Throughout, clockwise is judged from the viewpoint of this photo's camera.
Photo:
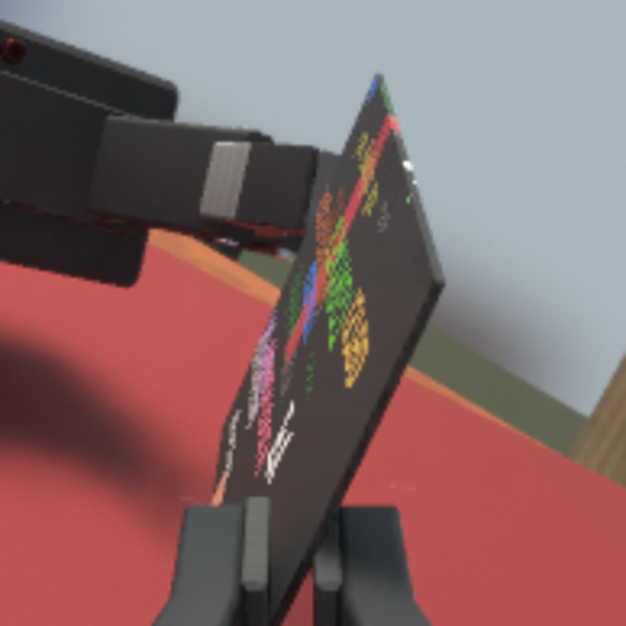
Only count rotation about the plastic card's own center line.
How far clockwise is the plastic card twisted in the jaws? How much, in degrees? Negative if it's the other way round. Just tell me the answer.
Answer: 22

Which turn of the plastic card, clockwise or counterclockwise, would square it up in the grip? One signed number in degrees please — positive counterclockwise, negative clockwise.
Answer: 22
